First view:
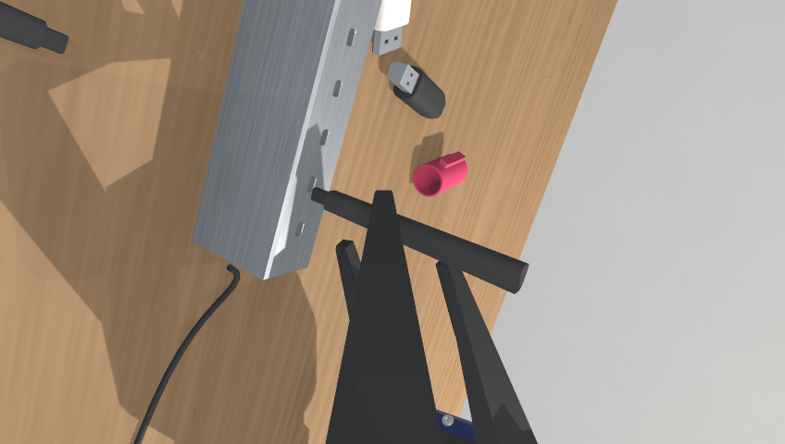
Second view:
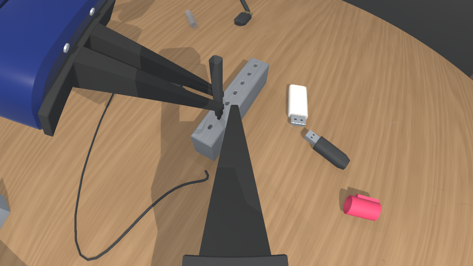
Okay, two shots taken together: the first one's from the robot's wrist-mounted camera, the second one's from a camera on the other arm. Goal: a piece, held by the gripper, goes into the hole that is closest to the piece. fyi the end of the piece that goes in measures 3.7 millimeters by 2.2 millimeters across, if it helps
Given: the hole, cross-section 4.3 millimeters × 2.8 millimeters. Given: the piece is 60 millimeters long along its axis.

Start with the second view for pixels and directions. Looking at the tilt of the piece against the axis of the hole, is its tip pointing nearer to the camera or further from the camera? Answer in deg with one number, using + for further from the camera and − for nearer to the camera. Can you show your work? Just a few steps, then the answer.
If it were straight, the piece would be seen about 33° from end-on
It's seen about 34° from end-on
Its back end leans 34 - 33 = 1° further from the camera, so its tip points nearer to the camera
So: -1
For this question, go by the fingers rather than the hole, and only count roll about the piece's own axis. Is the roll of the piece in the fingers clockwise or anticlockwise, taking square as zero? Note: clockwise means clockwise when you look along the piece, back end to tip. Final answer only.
Clockwise
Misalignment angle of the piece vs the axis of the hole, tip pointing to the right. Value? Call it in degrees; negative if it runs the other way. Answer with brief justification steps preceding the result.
Tip at (219, 117)
50 mm back along its center line: (216, 72)
If it were straight, that would be at (215, 73)
The difference has a component of 1.2 px to the right
At about 1.64 px/mm, that's 1.2 / 1.64 = 0.7 mm
Its back end leans asin(0.7 / 50) = 1° that way, so its tip points to the left
So: -1
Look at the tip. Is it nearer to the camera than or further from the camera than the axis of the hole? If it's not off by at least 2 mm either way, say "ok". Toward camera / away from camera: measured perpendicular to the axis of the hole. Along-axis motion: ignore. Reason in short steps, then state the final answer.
The second view: tip at (219, 117), hole at (219, 114)
The first view: tip at (314, 193), hole at (311, 184)
Let g be the gap along the axis, d the offset away from the second view's camera, and s the offset to the right in the second view
s ≈ 0.0 mm
In the second view it looks -2.6 mm out along the axis: 0.56 g + 0.83 d = -2.6
In the first view it looks 1.5 mm out along the axis: 0.85 g - 0.42 d + 0.33 s = 1.5
Solving: g = 0.2 mm, d = -3.2 mm
So: Nearer
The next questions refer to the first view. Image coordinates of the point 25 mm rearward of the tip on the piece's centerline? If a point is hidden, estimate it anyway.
(391, 225)
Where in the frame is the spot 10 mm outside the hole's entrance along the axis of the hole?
(341, 197)
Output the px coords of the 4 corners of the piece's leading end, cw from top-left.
(313, 187), (317, 186), (314, 199), (310, 200)
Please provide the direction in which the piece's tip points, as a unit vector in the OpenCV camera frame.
[-0.85, -0.35, 0.41]
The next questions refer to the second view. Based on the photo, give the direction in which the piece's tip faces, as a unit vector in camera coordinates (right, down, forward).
[-0.03, 0.50, 0.86]
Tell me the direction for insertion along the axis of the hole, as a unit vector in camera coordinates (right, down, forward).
[-0.02, 0.48, 0.88]
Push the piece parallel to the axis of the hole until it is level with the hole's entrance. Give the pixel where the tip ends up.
(219, 118)
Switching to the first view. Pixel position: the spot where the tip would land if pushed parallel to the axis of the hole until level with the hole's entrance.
(313, 193)
